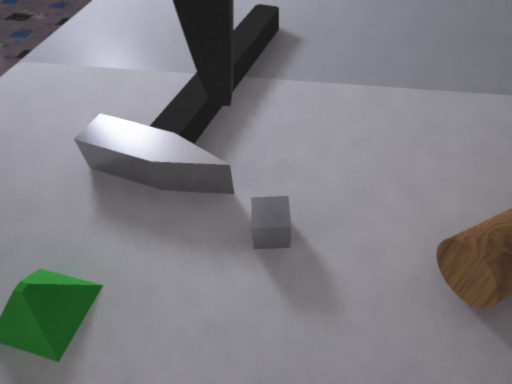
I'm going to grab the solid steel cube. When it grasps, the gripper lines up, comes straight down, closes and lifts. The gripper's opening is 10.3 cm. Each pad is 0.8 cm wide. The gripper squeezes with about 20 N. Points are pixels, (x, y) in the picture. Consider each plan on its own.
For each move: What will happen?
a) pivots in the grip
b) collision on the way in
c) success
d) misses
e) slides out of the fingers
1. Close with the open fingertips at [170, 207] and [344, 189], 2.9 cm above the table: d
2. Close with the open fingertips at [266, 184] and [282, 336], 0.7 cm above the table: c
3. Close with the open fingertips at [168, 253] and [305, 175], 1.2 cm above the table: e
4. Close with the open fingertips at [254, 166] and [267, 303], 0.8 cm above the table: c
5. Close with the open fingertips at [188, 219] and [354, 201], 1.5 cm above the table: c
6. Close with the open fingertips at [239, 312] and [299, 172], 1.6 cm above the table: c
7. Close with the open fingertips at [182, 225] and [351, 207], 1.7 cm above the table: c
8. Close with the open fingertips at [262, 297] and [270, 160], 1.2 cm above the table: c
